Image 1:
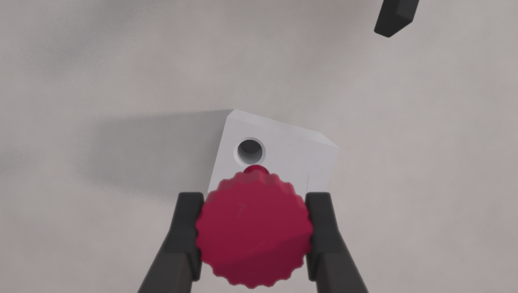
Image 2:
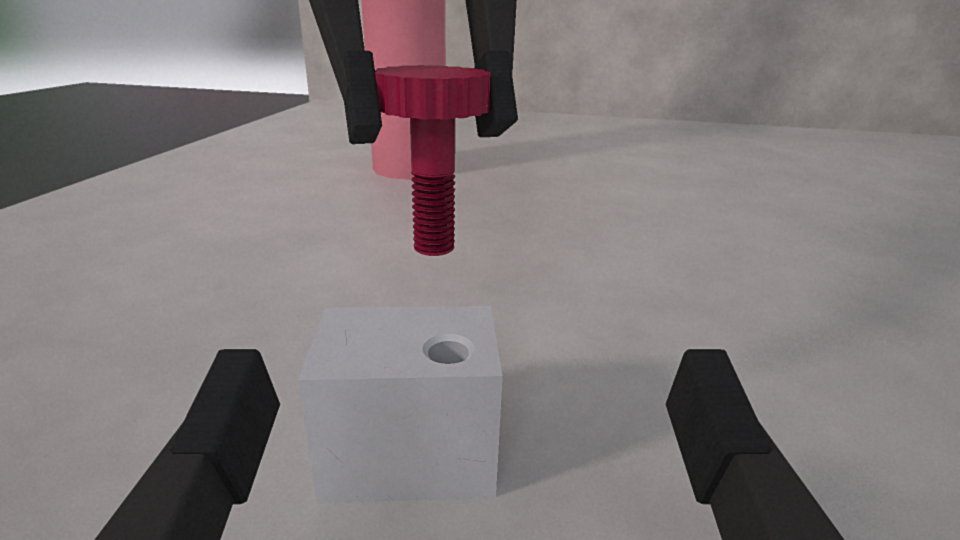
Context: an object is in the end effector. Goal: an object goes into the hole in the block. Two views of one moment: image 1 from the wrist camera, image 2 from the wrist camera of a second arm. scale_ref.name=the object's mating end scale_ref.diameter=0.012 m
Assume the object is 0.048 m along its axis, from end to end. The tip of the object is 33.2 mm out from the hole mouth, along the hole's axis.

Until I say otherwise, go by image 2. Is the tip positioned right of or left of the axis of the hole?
Left
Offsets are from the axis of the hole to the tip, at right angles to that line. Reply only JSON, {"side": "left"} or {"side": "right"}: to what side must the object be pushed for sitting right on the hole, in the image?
{"side": "right"}
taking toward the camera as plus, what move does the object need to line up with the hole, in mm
+1.9 mm
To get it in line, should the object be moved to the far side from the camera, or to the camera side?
To the camera side, 1.9 mm.
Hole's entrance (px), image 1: (249, 152)
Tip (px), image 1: (255, 178)
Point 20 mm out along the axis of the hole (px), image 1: (248, 162)
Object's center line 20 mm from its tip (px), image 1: (255, 196)
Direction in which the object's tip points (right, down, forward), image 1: [0.00, -0.20, 0.98]
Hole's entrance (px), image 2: (448, 348)
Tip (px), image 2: (434, 248)
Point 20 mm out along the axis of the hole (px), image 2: (448, 291)
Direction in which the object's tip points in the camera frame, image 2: [-0.03, 0.90, 0.44]
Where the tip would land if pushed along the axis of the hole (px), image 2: (435, 345)
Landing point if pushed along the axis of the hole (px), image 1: (256, 158)
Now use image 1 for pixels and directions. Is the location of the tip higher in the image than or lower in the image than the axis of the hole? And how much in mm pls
2.9 mm lower
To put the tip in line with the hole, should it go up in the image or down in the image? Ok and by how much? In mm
2.9 mm up
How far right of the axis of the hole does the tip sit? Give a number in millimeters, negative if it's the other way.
3.4
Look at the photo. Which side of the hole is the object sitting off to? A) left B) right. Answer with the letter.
B
